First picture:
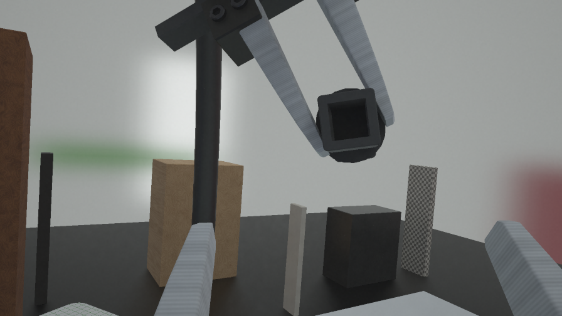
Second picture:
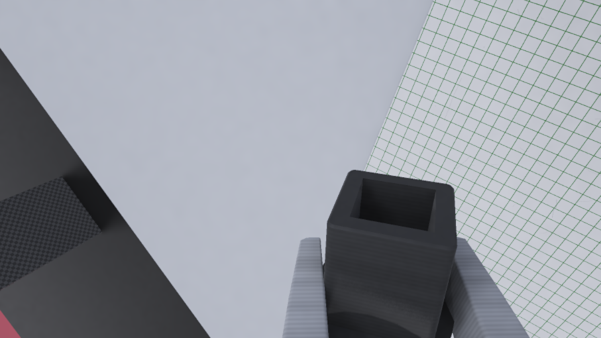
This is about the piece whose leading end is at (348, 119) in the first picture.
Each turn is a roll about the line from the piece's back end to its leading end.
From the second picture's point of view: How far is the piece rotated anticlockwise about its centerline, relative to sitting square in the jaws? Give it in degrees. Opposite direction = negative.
-19

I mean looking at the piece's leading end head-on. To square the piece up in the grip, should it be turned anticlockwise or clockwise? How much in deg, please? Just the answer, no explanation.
Anticlockwise, 19°

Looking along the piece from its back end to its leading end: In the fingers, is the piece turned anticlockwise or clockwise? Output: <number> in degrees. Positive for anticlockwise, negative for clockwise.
19
